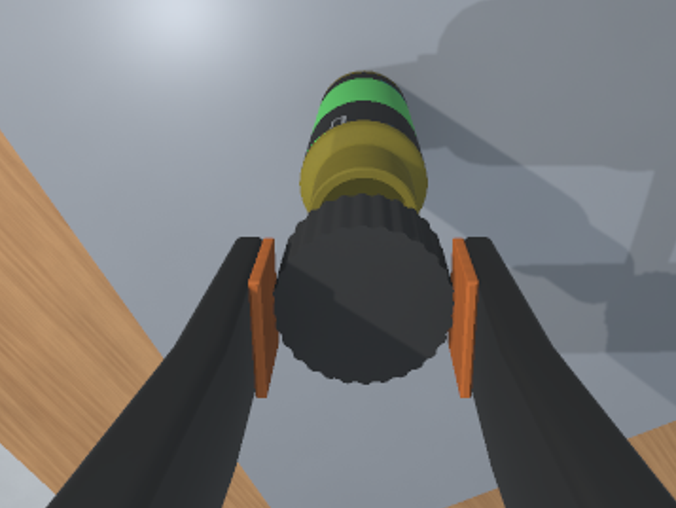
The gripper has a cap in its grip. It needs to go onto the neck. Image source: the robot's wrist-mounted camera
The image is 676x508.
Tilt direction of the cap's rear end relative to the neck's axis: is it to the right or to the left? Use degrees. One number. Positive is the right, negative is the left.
0
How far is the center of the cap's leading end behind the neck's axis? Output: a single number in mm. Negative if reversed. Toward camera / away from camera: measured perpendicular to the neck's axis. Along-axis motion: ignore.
1.5
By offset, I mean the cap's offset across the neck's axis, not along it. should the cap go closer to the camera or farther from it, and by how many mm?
closer to the camera, 1.5 mm
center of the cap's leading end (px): (363, 268)
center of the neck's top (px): (363, 220)
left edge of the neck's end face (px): (310, 220)
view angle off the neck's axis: 26°
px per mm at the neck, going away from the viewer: 3.9
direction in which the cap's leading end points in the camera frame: [0.00, -0.28, 0.96]
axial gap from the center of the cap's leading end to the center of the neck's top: 18.5 mm
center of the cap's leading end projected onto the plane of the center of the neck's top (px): (363, 226)
